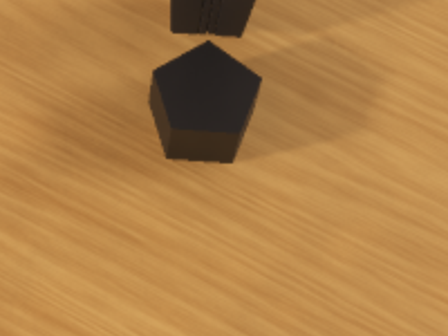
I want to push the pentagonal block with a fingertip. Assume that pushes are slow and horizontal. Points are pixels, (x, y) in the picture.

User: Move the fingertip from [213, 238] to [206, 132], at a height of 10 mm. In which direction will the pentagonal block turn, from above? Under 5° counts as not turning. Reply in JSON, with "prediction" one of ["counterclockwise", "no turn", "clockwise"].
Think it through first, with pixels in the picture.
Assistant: In the picture, it goes mostly up.
The center of mass is at [203, 105].
The push's line passes through the center of mass.
Pushing up, through the center of mass, slides it with almost no turn.
Answer: {"prediction": "no turn"}
